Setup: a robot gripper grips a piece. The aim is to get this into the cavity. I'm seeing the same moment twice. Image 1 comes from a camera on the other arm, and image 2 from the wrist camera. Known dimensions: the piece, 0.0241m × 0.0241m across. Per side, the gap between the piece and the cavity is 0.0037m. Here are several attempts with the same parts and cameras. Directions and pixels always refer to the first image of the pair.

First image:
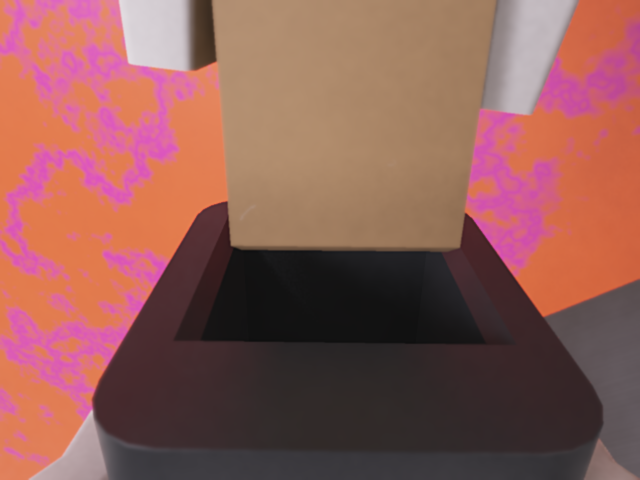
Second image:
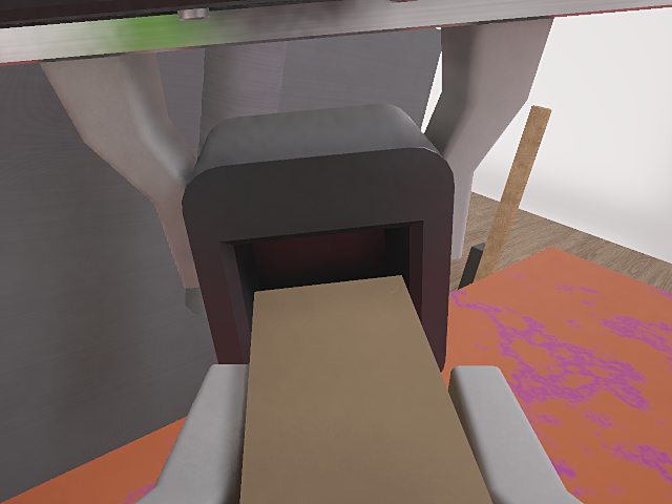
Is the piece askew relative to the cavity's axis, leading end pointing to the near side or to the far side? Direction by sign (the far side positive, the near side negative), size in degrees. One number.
0
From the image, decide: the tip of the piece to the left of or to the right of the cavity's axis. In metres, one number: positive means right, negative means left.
0.0000
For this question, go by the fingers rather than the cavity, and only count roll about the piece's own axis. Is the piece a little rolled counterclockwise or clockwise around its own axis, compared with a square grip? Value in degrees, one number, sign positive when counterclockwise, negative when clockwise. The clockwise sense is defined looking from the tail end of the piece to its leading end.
+4
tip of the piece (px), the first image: (340,210)
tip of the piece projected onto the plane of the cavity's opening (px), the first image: (339,262)

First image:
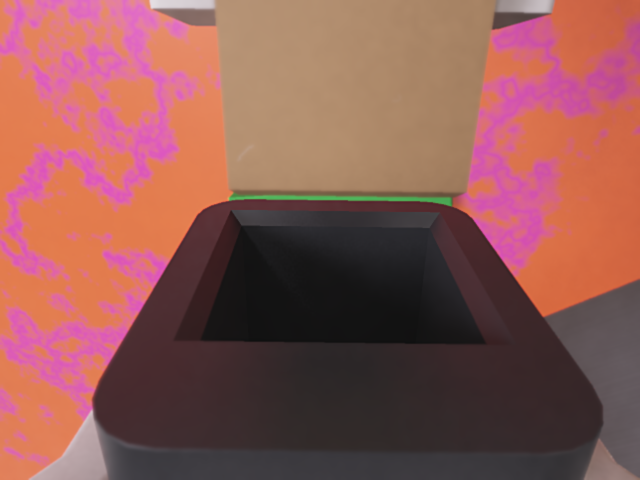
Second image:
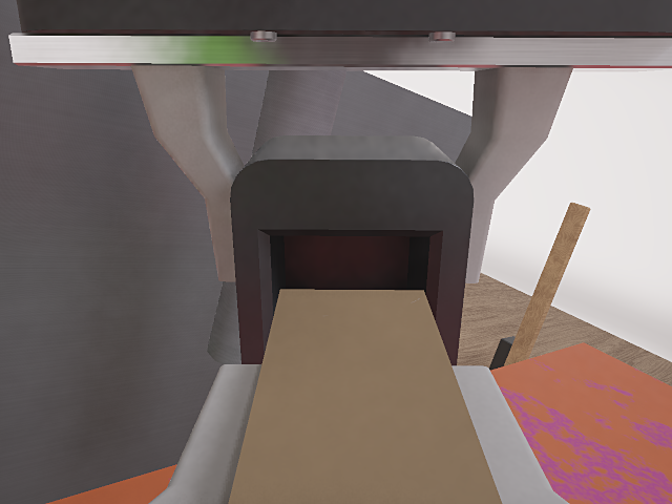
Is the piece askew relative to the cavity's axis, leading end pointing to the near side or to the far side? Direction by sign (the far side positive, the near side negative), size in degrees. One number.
0
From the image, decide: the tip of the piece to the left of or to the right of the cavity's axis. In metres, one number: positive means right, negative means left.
0.0000
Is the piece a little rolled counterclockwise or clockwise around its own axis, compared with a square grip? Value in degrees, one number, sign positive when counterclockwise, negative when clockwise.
0
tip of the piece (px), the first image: (342,164)
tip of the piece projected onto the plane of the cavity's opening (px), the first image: (339,260)

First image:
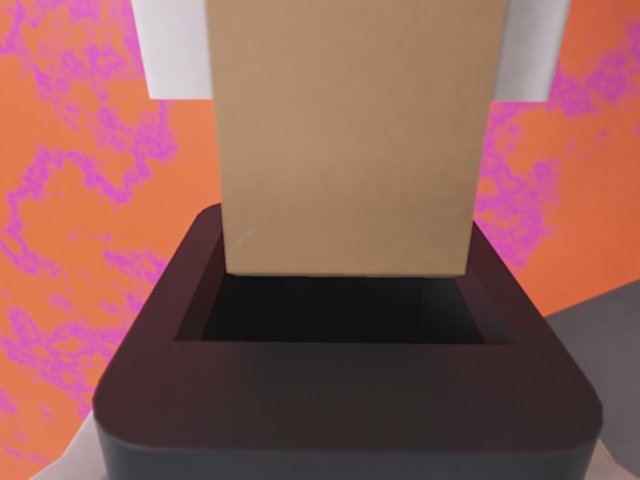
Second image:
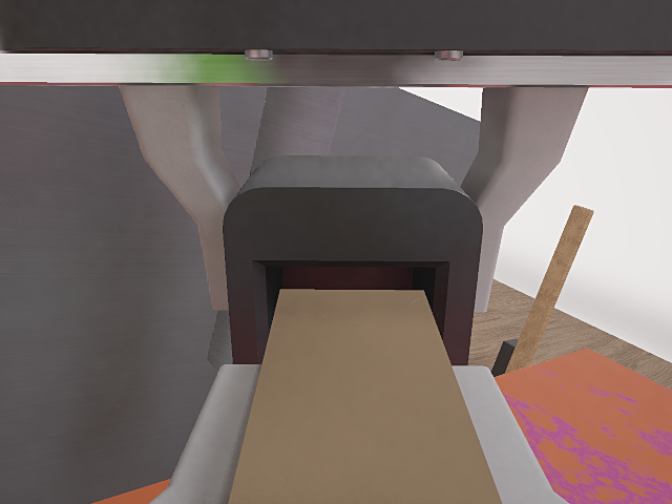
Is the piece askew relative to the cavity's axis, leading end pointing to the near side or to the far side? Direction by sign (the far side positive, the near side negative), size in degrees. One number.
0
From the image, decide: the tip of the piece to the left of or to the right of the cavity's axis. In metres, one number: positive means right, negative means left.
+0.0001
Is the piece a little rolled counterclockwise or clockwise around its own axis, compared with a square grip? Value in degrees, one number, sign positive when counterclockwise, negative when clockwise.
0
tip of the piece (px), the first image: (340,231)
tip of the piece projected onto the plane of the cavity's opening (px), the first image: (339,272)

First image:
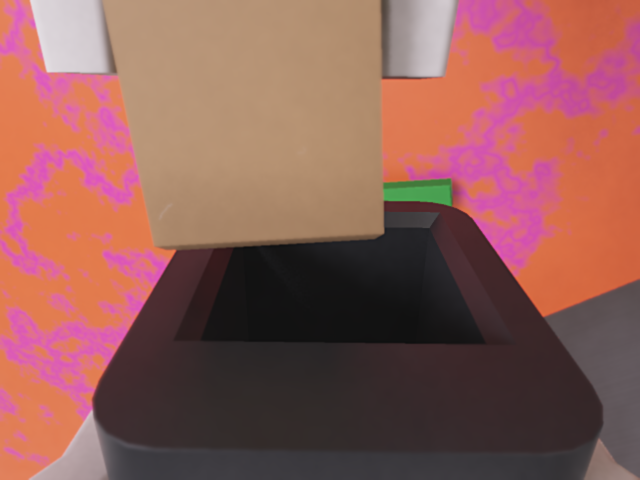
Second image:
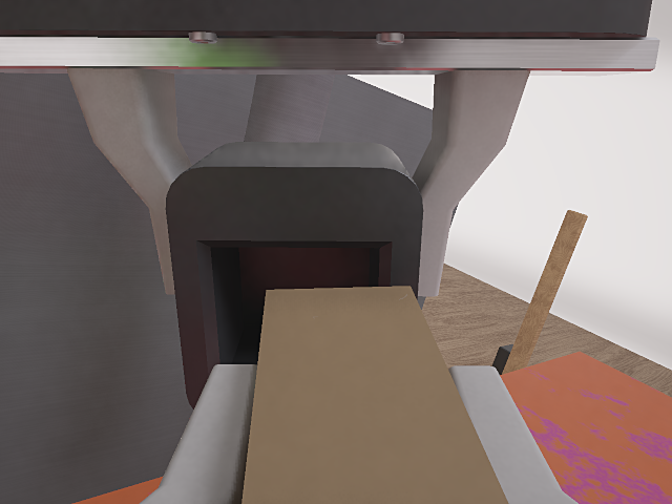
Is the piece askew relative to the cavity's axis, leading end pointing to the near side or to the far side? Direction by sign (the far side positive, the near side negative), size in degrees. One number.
-3
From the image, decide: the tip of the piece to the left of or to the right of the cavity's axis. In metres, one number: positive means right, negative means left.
-0.0081
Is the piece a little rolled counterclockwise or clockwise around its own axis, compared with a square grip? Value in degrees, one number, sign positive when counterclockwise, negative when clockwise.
0
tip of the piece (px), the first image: (278,210)
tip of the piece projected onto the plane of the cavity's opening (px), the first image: (279,262)

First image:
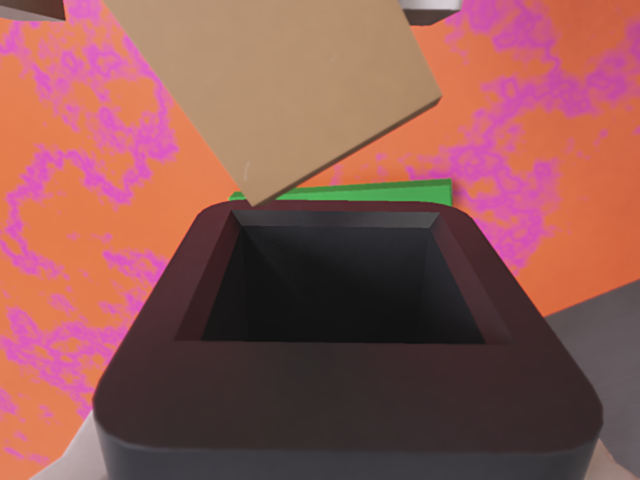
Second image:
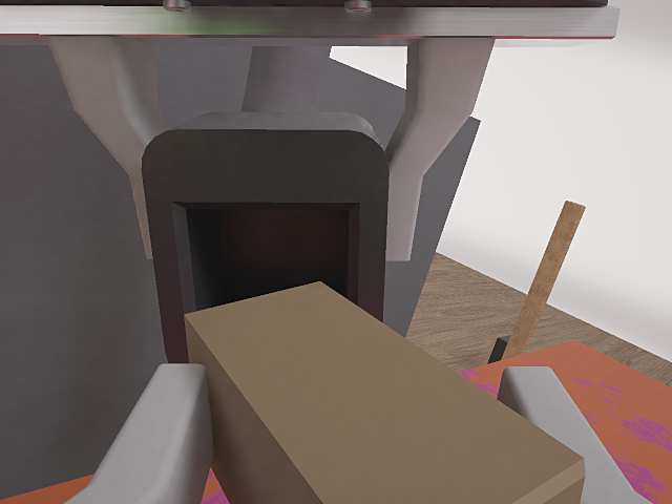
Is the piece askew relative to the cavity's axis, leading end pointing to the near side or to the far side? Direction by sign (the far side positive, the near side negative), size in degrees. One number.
+3
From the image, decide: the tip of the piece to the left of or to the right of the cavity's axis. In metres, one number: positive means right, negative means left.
-0.0002
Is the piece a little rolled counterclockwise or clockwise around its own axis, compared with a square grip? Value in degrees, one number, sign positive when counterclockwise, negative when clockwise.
0
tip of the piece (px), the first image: (341,132)
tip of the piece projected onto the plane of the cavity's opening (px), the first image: (338,242)

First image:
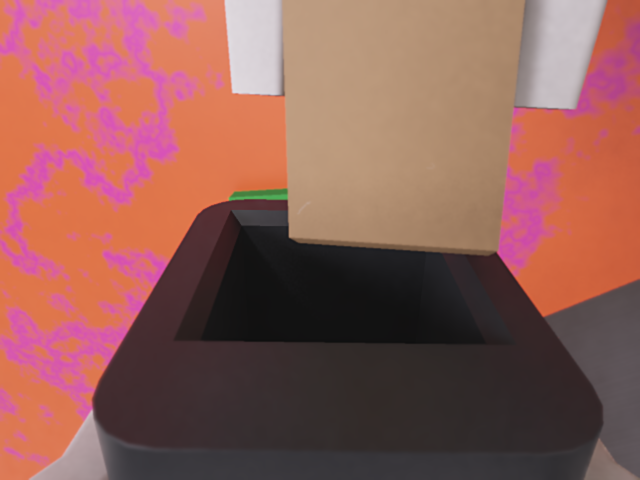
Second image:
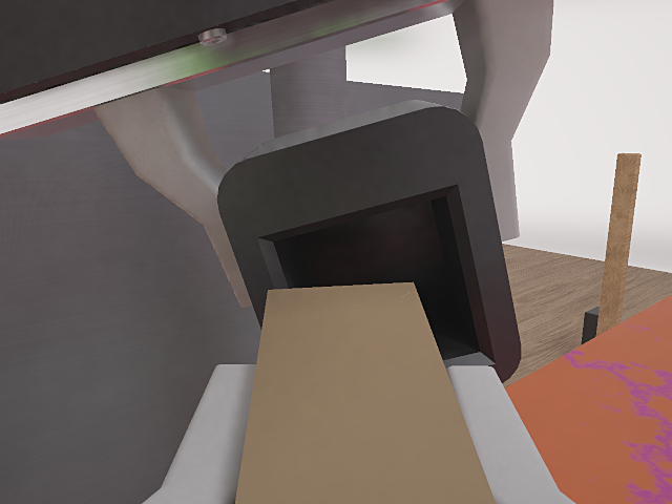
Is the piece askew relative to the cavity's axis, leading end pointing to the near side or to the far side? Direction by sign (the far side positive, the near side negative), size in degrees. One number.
-8
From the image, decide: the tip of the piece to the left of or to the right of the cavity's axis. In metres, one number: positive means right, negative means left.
+0.0077
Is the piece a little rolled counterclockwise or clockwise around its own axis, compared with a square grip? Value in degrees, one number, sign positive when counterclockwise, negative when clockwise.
+2
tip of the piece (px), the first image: (397,223)
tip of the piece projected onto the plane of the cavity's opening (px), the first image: (395,249)
